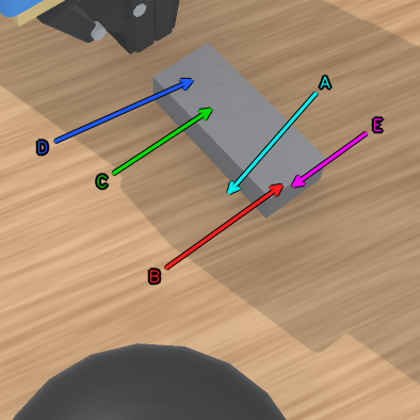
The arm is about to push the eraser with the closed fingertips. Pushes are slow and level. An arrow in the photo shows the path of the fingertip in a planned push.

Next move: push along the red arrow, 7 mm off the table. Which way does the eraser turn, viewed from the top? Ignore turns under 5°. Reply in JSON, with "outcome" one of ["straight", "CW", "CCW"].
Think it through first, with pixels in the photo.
The push goes from (166, 267) to (280, 186).
In the photo, it goes mostly right.
The center of mass is at (235, 127).
The push's line passes below the center of mass.
Pushing right, below the center of mass, turns it counterclockwise.
Answer: {"outcome": "CCW"}
